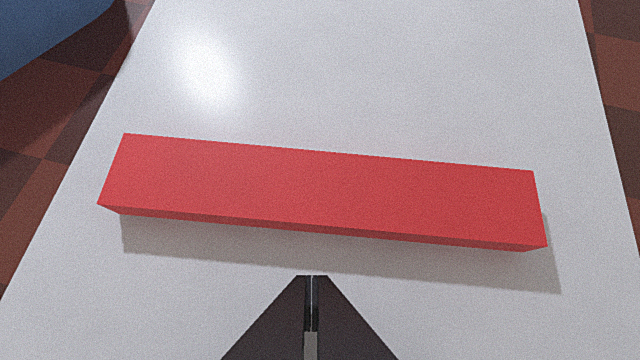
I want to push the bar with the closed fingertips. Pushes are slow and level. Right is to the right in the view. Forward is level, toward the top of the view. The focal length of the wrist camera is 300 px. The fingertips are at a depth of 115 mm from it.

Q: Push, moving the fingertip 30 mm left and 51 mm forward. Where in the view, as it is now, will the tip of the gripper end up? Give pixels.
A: (244, 166)

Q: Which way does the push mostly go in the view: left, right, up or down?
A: up

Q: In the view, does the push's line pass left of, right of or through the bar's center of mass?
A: Left of it

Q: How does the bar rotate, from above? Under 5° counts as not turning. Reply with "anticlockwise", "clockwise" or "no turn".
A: clockwise
